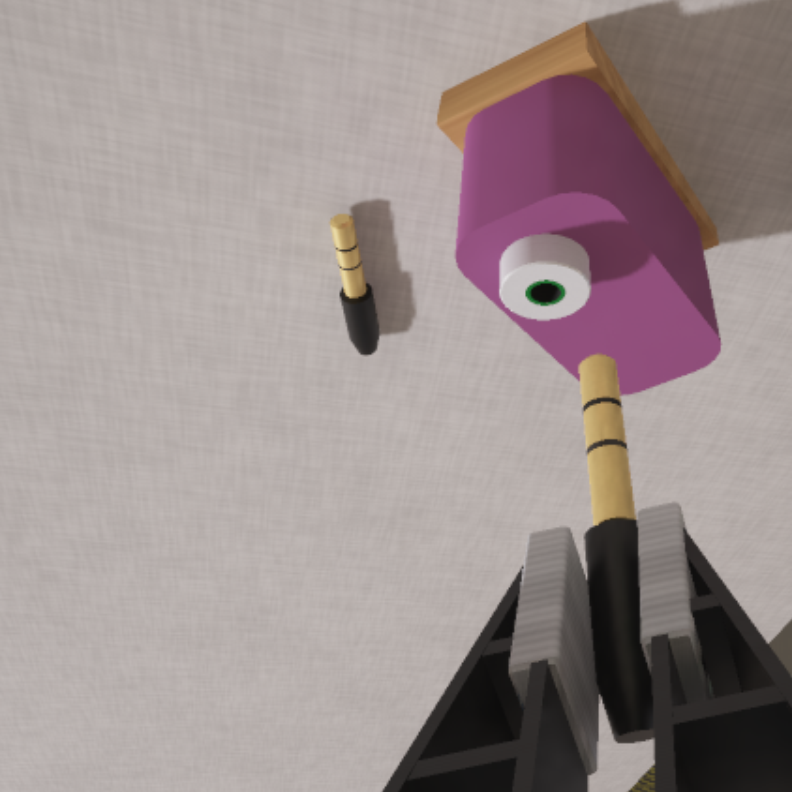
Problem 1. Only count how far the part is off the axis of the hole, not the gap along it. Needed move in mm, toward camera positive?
-22.5 mm

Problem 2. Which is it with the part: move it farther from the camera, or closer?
Move it farther from the camera, 22.5 mm.

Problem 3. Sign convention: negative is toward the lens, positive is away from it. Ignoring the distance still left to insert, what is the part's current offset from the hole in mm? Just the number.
-22.5

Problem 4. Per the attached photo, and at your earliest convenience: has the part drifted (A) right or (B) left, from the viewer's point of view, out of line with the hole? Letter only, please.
A

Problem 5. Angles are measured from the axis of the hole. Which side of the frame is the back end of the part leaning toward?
Right

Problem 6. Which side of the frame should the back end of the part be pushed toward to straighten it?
Left

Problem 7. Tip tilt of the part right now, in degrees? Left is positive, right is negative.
+2°
